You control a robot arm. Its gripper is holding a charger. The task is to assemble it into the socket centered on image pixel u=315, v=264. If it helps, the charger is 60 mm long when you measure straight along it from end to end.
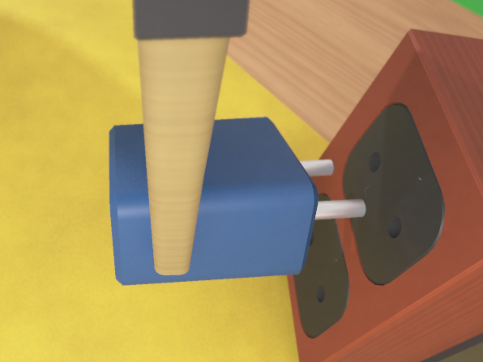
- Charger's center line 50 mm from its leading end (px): [151, 197]
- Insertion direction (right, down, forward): [0.99, 0.12, 0.07]
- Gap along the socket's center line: 5 mm
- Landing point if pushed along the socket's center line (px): [365, 188]
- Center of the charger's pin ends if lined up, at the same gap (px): [299, 262]

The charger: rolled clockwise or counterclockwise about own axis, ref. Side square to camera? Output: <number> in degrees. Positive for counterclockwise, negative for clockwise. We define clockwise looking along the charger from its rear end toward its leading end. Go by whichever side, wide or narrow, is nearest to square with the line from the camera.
-35

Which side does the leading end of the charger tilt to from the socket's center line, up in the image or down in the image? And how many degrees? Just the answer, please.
Up, 10 deg

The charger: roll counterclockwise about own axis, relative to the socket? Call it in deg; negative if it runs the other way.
21

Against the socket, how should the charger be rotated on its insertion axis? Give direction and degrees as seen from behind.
Clockwise 21°

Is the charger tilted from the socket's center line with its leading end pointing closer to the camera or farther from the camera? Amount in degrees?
Closer, 3 deg

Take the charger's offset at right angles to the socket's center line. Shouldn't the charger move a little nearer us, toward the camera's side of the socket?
No

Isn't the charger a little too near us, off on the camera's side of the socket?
Yes
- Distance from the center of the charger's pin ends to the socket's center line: 33 mm
